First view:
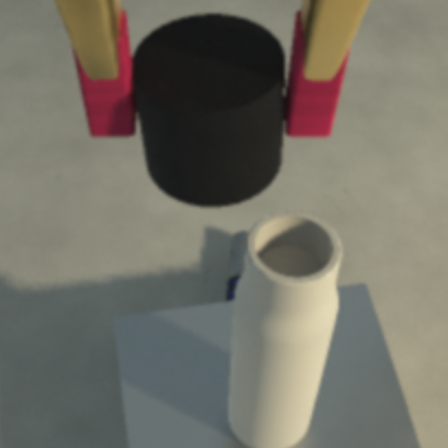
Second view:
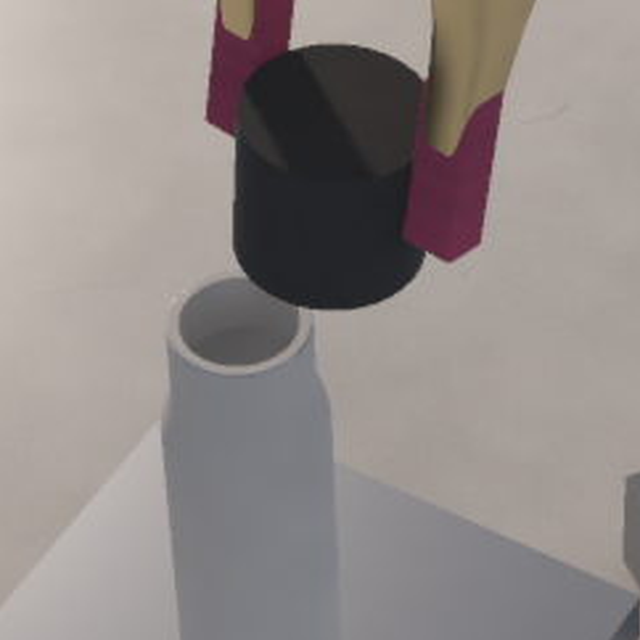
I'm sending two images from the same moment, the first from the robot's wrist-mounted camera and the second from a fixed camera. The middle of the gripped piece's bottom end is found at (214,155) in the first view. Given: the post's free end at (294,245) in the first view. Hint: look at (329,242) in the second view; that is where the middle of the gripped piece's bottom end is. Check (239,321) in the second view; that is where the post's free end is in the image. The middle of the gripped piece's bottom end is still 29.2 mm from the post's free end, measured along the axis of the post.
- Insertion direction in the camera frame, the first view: [0.00, 0.58, 0.82]
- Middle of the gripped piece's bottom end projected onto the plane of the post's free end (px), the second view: (335,379)
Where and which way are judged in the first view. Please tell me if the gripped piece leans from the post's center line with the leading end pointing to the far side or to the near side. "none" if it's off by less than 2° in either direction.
Far side
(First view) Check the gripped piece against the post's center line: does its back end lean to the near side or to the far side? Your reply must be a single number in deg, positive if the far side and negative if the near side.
-3
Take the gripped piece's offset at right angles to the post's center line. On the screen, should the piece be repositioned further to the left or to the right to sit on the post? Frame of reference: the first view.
It should be repositioned further to the right.
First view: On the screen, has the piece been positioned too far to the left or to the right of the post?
It has been positioned too far to the left.
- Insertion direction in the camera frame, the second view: [0.06, 0.68, 0.73]
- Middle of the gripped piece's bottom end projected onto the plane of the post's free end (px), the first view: (212,246)
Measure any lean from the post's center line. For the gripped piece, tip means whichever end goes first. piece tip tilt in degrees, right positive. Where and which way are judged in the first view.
3
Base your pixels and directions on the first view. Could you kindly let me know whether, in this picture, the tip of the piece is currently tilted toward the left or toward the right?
The tip is tilted toward the right.
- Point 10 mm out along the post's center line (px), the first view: (298,217)
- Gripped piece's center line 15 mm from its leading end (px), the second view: (333,167)
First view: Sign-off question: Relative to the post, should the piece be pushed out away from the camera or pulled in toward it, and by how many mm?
Out away from the camera, 2.1 mm
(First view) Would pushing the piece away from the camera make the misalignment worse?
No
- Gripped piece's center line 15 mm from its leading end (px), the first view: (210,102)
